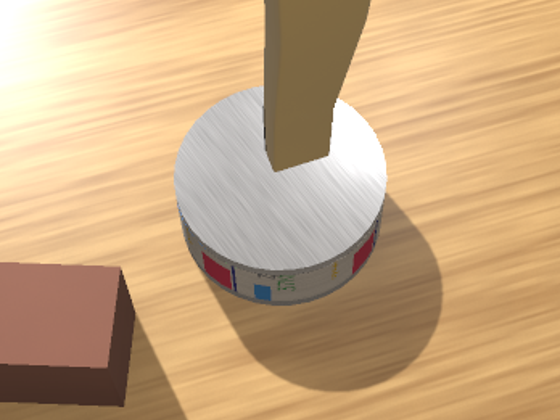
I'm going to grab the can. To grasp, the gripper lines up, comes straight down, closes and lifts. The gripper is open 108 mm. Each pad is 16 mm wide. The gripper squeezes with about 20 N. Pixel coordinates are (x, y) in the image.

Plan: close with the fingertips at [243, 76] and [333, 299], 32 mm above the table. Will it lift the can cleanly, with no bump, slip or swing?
Yes
